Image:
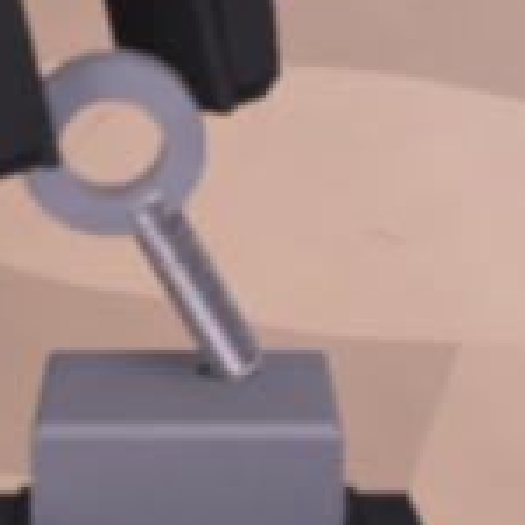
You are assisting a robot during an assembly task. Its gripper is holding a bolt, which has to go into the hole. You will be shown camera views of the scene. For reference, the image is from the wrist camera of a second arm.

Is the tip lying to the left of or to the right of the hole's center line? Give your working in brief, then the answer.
Tip at (240, 364), hole at (226, 370)
Gap along the axis ≈ 1.0 mm
Pushed straight in, it lands at (240, 378)
Its miss has a component of 13.4 px to the right
Scale that way ≈ 13.92 px/mm
Offset = 13.4 / 13.92 = 1.0 mm
So: Right

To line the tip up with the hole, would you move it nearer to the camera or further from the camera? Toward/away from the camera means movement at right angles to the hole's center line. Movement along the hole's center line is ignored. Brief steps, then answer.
Tip at (240, 364), hole at (226, 370)
Gap along the axis ≈ 1.0 mm
Pushed straight in, it lands at (240, 378)
Its miss has a component of 8.5 px nearer to the camera
Scale that way ≈ 4.01 px/mm
Offset = 8.5 / 4.01 = 2.1 mm
So: Further

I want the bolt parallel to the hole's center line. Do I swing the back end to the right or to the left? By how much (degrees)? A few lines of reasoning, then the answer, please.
Tip at (240, 364)
20 mm back along its center line: (108, 137)
If it were straight, that would be at (241, 88)
The difference has a component of 131.6 px to the left
At about 14.48 px/mm, that's 131.6 / 14.48 = 9.1 mm
Its back end leans asin(9.1 / 20) = 27° that way, so its tip points to the right
So: Right, 27°

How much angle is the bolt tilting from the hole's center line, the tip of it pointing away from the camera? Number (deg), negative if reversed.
14
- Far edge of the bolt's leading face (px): (237, 352)
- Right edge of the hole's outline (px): (257, 370)
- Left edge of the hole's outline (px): (196, 369)
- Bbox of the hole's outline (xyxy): [196, 361, 257, 378]
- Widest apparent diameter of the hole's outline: 61 px
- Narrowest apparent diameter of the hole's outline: 18 px
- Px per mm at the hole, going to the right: 13.8
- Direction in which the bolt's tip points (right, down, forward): [0.46, 0.82, 0.35]
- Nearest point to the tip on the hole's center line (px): (226, 356)
